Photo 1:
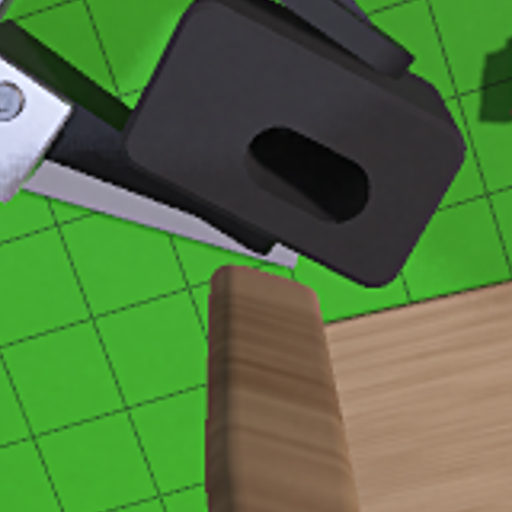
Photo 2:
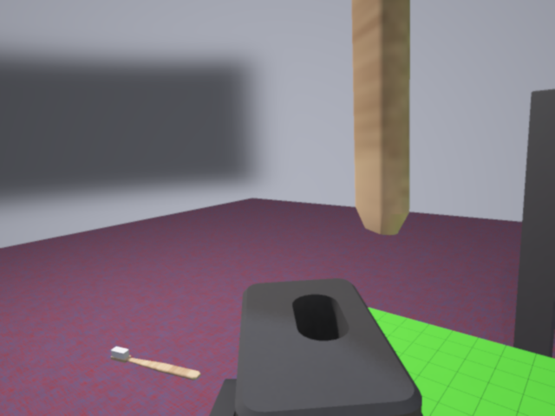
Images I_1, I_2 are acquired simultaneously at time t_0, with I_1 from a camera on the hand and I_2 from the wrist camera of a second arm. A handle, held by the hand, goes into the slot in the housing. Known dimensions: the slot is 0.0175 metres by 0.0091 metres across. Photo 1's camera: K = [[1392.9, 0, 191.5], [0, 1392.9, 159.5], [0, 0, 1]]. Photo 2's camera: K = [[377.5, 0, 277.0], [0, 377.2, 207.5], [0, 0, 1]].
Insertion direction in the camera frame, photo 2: [0.04, 0.98, 0.21]
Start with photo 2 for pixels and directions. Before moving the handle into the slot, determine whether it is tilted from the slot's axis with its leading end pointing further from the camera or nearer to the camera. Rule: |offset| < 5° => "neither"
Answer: neither
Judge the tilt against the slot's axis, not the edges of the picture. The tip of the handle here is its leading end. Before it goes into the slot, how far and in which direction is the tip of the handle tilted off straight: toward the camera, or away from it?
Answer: 4° toward the camera
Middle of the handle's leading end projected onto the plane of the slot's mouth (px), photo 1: (267, 248)
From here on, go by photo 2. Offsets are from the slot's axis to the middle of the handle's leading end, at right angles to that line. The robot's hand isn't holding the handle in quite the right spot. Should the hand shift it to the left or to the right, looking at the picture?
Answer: It should shift it to the left.
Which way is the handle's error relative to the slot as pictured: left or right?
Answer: Right
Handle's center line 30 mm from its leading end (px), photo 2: (379, 54)
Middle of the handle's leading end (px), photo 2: (380, 230)
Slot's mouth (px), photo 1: (307, 175)
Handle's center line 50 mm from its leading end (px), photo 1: (279, 470)
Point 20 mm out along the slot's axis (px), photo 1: (307, 213)
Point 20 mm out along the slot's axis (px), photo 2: (316, 210)
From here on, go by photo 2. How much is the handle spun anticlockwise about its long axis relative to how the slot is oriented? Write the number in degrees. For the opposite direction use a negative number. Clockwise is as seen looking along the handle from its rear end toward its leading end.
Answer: 10
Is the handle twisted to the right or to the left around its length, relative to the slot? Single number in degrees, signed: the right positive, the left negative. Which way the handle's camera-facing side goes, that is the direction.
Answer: 10
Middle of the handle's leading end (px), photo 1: (263, 283)
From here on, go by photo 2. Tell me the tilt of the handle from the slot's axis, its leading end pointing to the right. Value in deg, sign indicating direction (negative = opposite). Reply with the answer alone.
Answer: 1
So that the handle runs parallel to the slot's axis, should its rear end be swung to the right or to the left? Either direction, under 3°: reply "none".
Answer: none
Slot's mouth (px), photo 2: (318, 314)
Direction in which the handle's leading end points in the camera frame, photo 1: [0.02, -0.24, 0.97]
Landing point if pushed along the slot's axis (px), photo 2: (379, 310)
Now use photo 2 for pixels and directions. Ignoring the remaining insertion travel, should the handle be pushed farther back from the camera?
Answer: No.
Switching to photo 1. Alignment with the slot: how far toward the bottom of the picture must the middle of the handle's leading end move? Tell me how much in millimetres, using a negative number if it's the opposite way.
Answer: -10.1
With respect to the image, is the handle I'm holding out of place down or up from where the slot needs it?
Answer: down
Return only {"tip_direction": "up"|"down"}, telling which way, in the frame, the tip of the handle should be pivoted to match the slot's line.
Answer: {"tip_direction": "down"}
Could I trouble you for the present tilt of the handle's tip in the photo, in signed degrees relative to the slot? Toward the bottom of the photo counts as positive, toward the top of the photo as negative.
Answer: -2°
